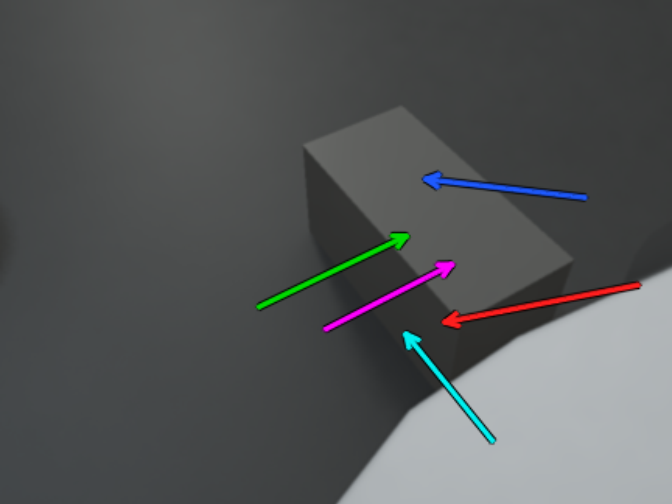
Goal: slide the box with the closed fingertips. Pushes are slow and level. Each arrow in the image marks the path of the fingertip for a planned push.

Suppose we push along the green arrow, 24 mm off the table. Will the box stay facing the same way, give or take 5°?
Yes.
